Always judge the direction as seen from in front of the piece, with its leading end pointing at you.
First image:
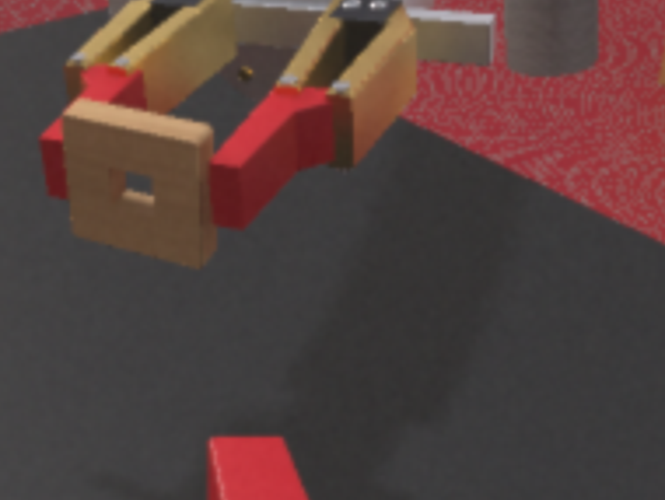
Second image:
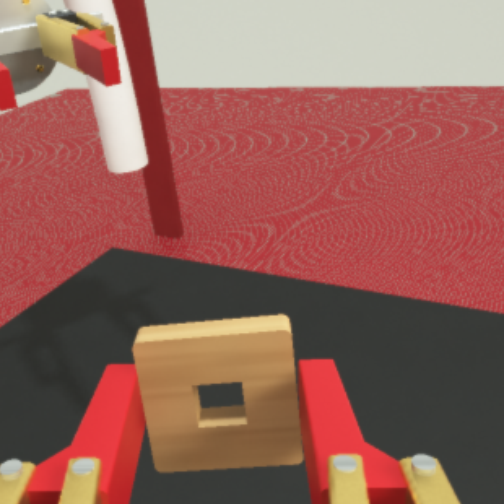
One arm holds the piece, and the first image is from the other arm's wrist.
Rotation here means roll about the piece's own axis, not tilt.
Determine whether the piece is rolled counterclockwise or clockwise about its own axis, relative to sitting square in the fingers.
clockwise
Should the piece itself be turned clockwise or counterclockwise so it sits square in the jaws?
counterclockwise
